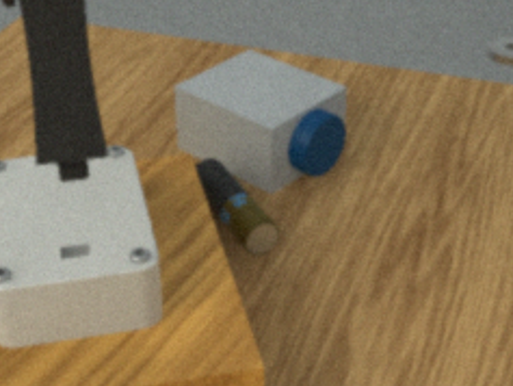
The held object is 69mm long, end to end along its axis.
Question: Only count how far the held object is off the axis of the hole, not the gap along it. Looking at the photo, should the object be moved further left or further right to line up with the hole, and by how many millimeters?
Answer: Further left, 2 mm

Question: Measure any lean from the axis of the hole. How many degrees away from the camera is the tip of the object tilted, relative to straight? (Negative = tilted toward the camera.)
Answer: -8°

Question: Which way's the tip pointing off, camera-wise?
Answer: Toward the camera.

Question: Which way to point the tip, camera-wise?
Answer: Away from the camera.

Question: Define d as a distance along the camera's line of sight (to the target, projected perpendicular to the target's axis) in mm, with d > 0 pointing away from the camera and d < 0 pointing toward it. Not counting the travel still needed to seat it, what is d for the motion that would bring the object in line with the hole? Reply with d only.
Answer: 5

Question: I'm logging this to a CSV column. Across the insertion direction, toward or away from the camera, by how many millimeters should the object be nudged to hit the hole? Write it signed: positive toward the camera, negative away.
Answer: -5
